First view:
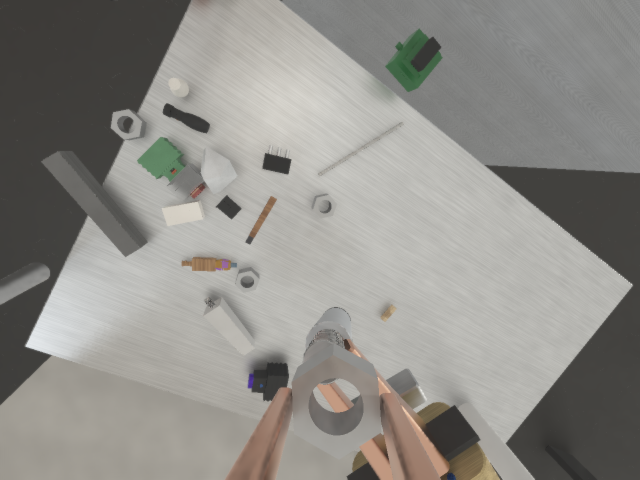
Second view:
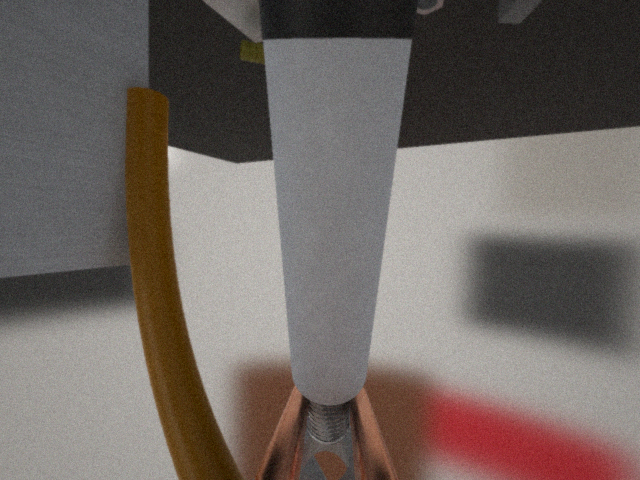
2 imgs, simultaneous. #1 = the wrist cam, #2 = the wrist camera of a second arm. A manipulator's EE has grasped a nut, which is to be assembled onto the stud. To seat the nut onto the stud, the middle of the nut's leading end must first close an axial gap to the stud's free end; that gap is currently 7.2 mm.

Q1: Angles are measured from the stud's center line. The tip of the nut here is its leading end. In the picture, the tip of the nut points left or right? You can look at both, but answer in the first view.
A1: left
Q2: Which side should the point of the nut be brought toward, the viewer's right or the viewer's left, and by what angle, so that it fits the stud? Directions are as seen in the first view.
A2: The viewer's right, 2°
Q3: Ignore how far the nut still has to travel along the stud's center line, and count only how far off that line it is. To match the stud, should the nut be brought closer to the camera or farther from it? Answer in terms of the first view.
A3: Closer
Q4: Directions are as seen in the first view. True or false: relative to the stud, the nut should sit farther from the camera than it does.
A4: False
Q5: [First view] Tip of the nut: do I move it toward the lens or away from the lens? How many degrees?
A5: Away from the lens, 4°
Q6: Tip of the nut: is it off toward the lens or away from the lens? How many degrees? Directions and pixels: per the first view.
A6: Toward the lens, 4°
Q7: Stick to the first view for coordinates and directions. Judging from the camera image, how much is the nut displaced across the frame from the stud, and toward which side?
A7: 7.7 mm toward the right
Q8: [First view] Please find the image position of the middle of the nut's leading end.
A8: (336, 387)
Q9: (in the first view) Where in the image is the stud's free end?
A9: (323, 362)
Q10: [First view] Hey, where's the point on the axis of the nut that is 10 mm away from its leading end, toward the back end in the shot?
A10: (336, 398)
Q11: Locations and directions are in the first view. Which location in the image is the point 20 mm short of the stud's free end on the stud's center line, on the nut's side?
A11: (319, 375)
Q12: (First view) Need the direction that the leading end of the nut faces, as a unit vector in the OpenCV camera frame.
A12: [0.07, 0.08, 0.99]
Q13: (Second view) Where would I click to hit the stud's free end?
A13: (327, 421)
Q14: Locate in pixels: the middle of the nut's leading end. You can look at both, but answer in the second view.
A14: (325, 455)
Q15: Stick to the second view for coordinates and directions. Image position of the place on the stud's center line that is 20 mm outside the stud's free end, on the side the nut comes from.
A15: (327, 443)
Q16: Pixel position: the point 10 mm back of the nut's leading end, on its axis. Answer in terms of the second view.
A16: (325, 467)
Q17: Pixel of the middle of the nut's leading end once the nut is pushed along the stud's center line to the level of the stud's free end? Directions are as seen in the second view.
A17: (325, 447)
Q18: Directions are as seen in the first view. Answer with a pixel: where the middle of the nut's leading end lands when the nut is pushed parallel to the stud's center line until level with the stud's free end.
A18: (337, 382)
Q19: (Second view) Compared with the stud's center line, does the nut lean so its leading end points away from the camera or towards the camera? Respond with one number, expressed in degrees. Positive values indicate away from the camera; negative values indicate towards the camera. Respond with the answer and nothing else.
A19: 4
